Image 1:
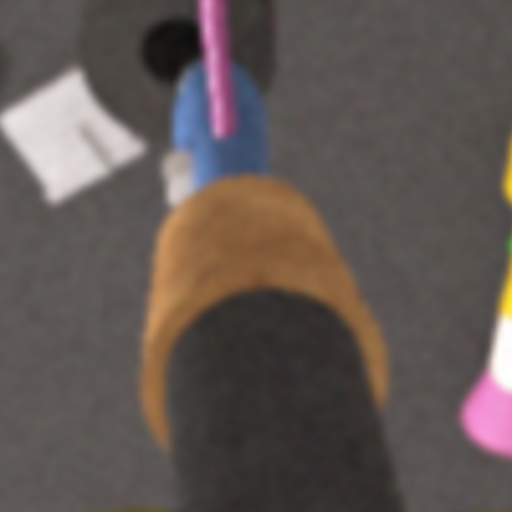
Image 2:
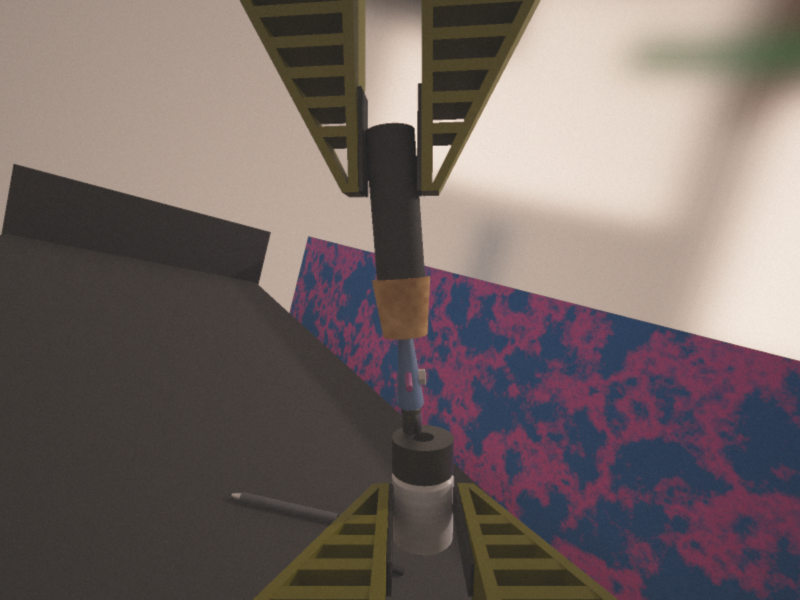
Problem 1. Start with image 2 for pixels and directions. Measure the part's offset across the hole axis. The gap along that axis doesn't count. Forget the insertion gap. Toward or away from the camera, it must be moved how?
Toward the camera

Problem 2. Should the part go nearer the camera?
Yes

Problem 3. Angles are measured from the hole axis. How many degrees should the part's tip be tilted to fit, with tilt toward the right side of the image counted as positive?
-4.3°

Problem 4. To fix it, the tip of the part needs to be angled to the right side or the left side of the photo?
It needs to be angled to the left side.

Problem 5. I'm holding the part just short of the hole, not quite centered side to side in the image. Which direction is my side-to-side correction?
Rightward.
